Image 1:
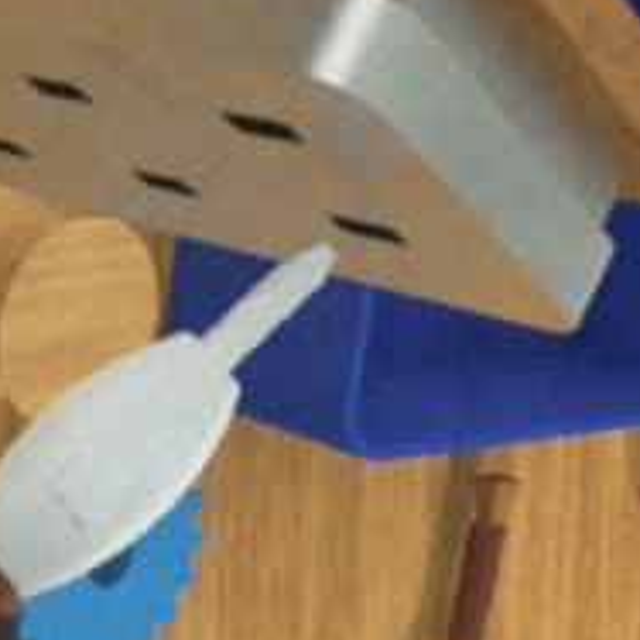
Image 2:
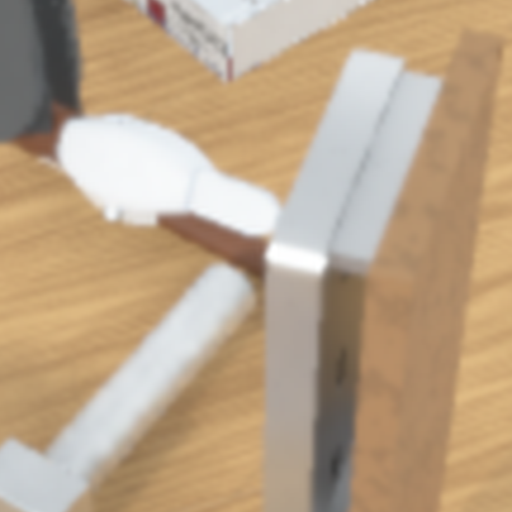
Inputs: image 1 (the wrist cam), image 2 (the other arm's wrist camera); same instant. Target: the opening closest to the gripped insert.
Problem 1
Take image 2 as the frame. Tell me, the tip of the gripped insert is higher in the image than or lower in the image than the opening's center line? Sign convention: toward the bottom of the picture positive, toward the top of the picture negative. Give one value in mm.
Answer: -3.3
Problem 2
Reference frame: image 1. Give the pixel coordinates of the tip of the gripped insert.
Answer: [323, 251]
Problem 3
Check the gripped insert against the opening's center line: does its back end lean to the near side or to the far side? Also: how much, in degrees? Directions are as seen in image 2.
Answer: Far side, 19°
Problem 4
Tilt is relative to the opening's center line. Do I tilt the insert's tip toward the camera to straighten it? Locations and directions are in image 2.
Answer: No.
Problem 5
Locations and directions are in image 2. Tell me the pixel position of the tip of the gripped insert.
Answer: [277, 219]
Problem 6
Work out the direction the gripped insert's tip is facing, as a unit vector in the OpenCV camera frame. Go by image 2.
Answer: [0.74, 0.38, -0.55]
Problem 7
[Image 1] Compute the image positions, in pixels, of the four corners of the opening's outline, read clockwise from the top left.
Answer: [323, 212], [392, 228], [412, 248], [343, 231]
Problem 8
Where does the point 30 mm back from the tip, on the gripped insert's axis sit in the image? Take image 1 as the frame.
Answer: [71, 490]
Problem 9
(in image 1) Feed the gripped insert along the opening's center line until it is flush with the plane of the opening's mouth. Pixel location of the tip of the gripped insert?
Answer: [345, 207]
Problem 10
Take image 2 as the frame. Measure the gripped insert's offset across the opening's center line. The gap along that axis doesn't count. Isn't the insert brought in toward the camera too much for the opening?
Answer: No
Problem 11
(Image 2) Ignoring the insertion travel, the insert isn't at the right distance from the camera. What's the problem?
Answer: It's too far from the camera.
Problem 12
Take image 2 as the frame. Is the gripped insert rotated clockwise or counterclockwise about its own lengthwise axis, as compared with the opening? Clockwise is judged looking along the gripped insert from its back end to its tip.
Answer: Counterclockwise
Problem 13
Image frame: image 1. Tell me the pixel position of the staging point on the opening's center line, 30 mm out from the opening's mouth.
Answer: [212, 538]
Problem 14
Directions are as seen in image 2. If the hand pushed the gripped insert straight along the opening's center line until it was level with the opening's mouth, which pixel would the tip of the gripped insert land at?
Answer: [305, 226]
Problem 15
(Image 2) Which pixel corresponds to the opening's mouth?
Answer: [297, 247]
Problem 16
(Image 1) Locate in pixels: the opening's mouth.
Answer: [367, 230]
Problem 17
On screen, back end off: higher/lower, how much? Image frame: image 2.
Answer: Higher, 7°
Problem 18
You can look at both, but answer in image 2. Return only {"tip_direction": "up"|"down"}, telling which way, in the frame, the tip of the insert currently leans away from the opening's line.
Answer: {"tip_direction": "down"}
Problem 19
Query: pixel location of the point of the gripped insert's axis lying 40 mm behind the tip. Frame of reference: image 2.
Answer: [71, 139]
